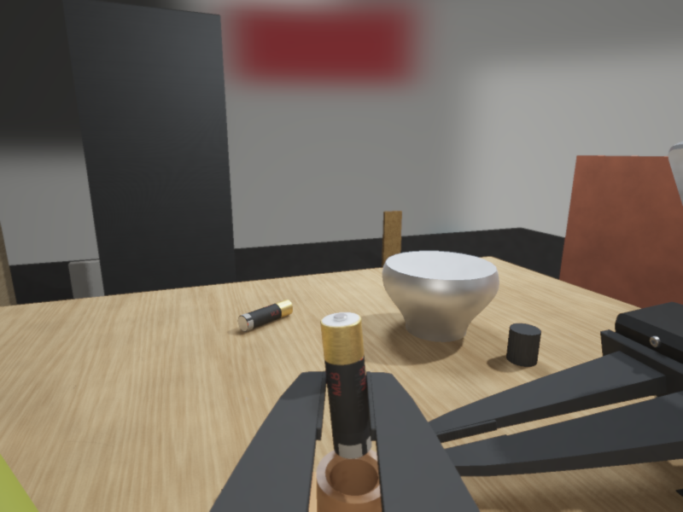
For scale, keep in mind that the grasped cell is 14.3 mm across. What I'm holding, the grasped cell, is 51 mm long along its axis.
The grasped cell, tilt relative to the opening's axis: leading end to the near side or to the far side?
Near side

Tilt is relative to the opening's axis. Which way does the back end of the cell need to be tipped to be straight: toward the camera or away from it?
The back end needs to be tipped toward the camera.

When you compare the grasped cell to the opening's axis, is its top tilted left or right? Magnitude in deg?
Left, 6°

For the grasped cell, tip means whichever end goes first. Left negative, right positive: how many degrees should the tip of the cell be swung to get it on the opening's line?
-6°

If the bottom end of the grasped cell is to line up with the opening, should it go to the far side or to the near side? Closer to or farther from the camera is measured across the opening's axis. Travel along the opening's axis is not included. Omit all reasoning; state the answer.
Near side

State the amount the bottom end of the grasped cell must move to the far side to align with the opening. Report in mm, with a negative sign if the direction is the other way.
-10
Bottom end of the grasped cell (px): [352, 446]
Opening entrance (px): [353, 472]
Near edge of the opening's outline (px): [353, 491]
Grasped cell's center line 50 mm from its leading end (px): [340, 318]
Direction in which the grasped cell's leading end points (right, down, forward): [0.09, 0.98, 0.20]
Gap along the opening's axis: 3 mm
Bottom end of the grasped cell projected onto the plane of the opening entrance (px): [352, 452]
